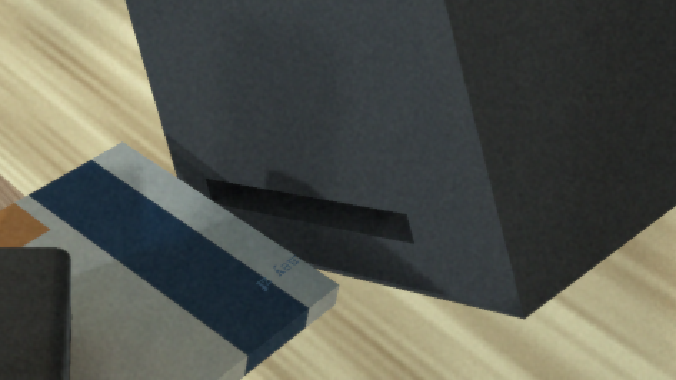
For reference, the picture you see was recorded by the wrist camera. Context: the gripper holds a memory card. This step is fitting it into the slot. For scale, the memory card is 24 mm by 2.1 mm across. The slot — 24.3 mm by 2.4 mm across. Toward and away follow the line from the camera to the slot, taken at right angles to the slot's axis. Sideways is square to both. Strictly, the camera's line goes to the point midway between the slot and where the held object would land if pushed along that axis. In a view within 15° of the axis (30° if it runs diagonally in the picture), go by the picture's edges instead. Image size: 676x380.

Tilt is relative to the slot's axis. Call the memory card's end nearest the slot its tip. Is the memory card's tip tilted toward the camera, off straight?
No.
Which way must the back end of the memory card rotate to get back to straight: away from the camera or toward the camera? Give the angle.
Away from the camera, 7.2°
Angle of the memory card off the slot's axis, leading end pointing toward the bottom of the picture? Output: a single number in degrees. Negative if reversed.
-2.9
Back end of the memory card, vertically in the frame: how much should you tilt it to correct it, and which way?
2.9°, up
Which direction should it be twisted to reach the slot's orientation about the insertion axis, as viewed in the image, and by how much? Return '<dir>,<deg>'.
counterclockwise,28.3
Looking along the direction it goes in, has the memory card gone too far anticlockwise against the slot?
No
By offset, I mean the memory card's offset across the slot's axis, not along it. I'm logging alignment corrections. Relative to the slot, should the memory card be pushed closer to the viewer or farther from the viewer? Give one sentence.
It should be pushed closer to the viewer.
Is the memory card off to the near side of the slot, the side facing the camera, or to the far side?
far
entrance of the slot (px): [300, 208]
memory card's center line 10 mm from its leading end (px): [142, 271]
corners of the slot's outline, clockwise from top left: [205, 178], [406, 214], [414, 244], [212, 203]
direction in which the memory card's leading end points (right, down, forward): [0.69, -0.31, 0.65]
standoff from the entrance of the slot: 3.0 mm
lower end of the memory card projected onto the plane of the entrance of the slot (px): [250, 202]
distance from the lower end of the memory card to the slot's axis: 6.6 mm
